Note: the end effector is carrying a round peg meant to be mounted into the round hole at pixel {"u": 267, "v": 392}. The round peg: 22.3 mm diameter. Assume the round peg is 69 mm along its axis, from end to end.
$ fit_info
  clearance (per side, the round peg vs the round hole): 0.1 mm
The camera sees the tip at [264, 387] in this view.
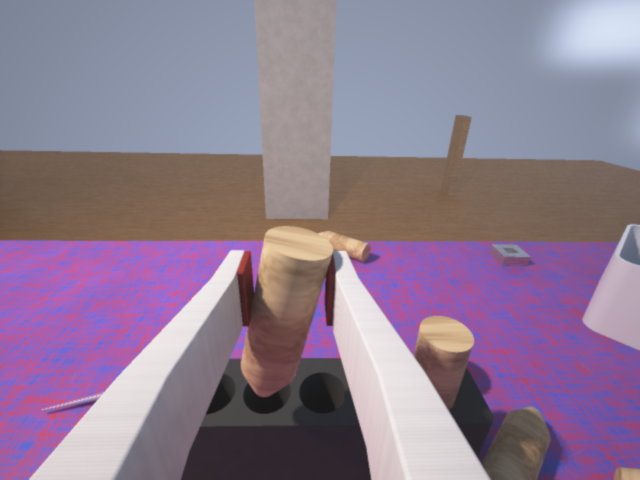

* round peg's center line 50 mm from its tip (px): [287, 289]
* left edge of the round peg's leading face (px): [253, 387]
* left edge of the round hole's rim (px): [243, 396]
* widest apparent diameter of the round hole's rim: 49 px
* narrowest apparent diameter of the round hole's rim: 40 px
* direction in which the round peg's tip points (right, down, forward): [-0.24, 0.87, 0.42]
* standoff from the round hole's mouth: 20 mm
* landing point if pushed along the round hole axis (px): [266, 418]
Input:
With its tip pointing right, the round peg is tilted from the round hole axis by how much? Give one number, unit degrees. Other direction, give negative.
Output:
-12
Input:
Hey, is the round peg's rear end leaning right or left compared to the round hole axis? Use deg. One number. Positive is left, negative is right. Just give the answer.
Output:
-12
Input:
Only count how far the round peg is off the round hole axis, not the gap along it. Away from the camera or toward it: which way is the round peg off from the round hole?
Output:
toward
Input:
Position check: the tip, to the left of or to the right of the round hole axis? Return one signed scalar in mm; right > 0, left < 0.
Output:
-1
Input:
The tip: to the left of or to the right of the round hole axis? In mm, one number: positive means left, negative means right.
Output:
+1
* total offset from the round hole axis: 13 mm
